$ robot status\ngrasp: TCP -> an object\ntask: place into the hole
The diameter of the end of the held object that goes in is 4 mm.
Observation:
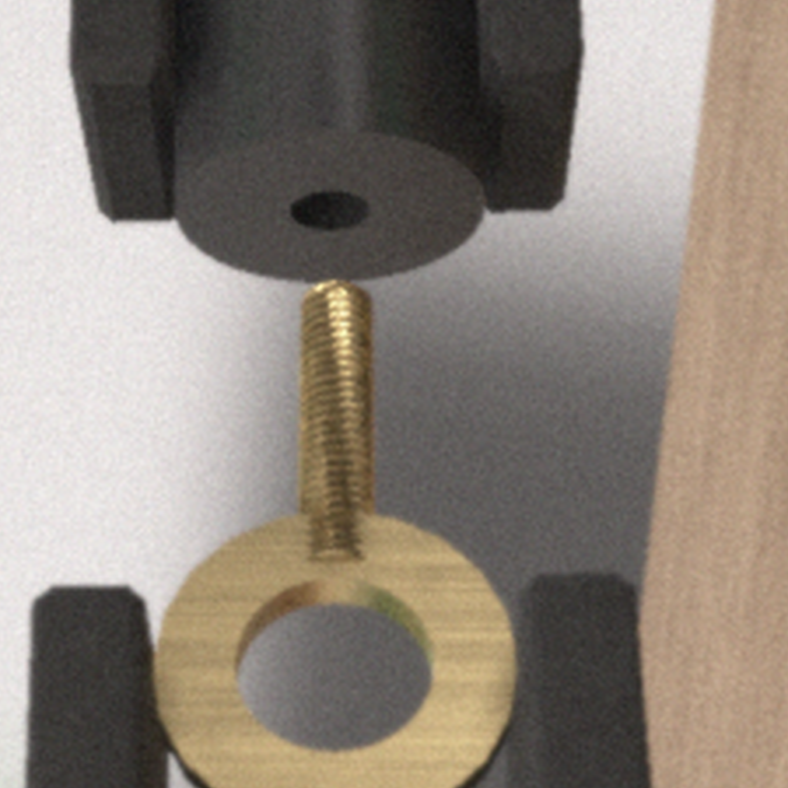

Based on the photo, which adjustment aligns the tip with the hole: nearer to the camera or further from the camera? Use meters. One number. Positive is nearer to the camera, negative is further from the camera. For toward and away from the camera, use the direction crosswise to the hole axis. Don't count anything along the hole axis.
-0.007
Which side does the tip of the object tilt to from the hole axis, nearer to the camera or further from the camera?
Further
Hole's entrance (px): (330, 211)
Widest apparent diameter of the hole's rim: 80 px
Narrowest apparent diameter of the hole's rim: 39 px
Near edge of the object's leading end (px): (336, 278)
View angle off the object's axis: 52.5°
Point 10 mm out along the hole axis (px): (333, 368)
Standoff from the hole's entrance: 0.010 m
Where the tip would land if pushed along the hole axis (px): (333, 145)
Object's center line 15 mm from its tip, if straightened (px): (342, 562)
